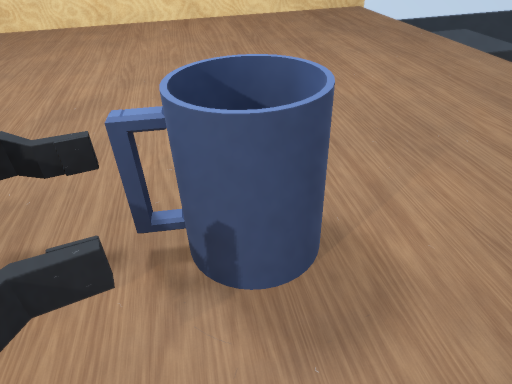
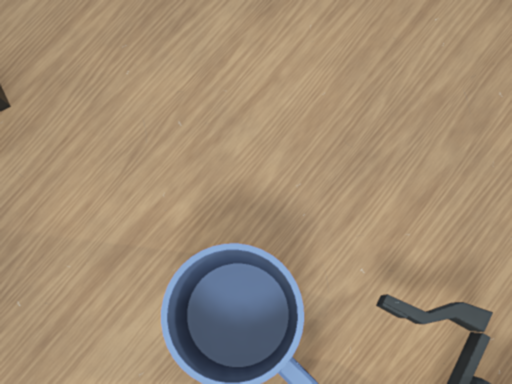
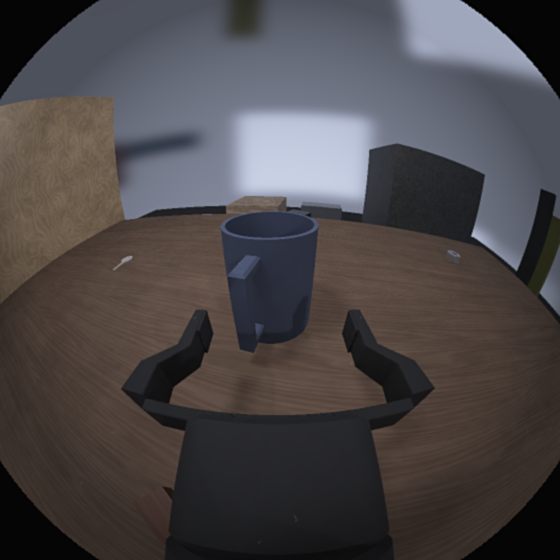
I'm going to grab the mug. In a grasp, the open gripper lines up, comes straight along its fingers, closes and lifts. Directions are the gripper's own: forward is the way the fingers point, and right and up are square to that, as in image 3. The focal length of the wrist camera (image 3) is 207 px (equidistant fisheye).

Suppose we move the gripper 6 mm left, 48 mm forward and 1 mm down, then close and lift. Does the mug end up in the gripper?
Yes.

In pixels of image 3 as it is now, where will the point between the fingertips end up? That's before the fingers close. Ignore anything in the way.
(269, 282)

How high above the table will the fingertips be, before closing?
63 mm
